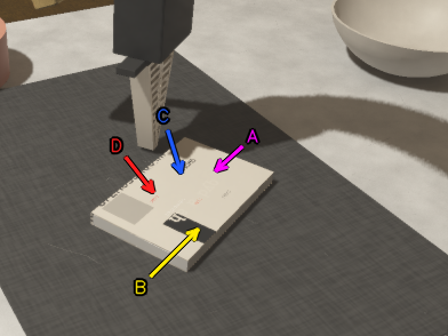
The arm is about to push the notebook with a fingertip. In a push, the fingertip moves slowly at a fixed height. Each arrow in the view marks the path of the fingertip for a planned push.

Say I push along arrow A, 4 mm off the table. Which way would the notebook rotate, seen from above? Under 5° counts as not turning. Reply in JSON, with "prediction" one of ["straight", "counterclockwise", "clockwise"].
{"prediction": "straight"}
